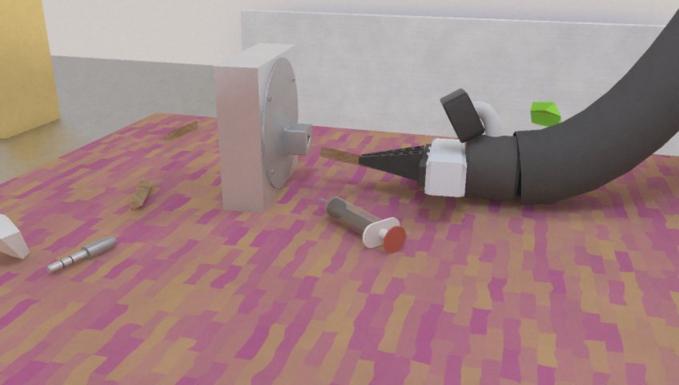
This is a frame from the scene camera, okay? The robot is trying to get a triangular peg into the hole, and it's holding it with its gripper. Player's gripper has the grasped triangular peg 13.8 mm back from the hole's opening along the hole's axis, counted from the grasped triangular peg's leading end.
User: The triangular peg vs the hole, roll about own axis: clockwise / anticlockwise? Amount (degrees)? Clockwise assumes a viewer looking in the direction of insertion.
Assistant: Unclear from this view: somewhere between 6° clockwise and 34° anticlockwise. I'd look again from closer, or from another side.
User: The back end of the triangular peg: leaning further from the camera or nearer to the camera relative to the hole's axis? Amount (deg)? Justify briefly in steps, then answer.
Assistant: If it were straight, the triangular peg would be seen about 79° from end-on
It's seen about 76° from end-on
Its back end leans 79 - 76 = 3° nearer to the camera, so its tip points further from the camera
=> 3° nearer
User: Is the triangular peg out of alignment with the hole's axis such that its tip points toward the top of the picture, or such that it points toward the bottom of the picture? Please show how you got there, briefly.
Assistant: Tip at [321, 150]
30 mm back along its center line: [352, 157]
If it were straight, that would be at [353, 152]
The difference has a component of 5.0 px toward the bottom of the picture
At about 1.09 px/mm, that's 5.0 / 1.09 = 4.6 mm
Its back end leans asin(4.6 / 30) = 9° that way, so its tip points toward the top of the picture
=> up
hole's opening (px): [308, 139]
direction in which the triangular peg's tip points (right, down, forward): [-0.95, -0.23, 0.19]
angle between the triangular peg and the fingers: 9°
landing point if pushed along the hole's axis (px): [307, 149]
